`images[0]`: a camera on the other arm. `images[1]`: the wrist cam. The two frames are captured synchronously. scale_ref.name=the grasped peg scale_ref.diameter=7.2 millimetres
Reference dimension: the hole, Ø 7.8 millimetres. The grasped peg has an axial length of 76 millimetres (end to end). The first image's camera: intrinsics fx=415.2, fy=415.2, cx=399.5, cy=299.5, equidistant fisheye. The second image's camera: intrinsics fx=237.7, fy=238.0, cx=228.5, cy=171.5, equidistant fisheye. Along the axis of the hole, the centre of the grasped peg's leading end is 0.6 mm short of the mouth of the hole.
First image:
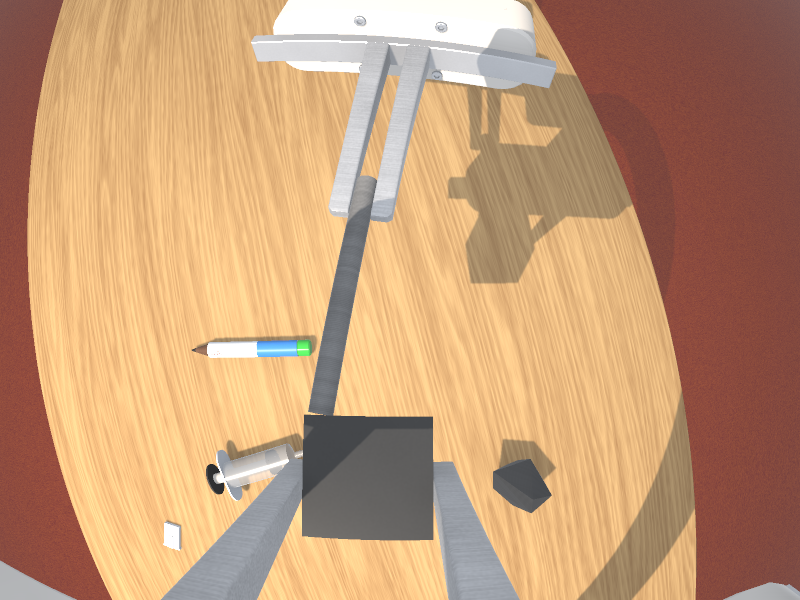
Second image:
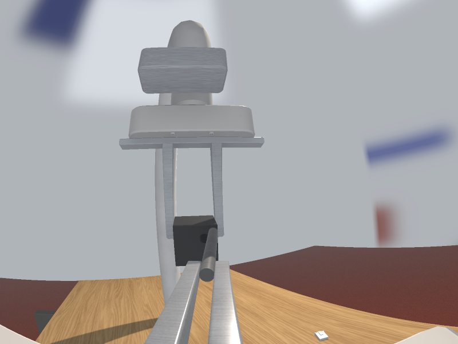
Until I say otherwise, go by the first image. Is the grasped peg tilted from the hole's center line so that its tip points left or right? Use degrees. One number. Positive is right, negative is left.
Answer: -8
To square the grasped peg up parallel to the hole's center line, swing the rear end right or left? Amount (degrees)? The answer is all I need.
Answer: 8° left
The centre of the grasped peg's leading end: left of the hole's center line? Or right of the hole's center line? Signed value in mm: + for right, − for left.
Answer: -7.7
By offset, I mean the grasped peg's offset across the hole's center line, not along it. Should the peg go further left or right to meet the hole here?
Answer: right
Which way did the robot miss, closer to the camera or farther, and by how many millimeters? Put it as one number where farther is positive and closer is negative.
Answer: -3.9 mm
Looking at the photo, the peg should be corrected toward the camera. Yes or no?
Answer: No
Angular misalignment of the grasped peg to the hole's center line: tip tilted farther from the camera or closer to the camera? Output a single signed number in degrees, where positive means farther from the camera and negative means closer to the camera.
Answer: +3
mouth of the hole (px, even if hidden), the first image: (347,418)
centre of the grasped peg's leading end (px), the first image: (320,414)
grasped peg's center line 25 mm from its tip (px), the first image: (336,328)
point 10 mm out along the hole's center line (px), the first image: (348,384)
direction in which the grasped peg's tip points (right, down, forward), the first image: [-0.15, 0.94, -0.31]
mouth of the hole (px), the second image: (204,238)
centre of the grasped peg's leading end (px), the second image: (213,232)
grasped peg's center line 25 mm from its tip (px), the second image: (211,241)
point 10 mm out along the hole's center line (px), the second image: (205,242)
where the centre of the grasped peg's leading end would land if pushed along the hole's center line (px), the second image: (213,231)
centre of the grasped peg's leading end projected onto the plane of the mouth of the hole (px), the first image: (320,416)
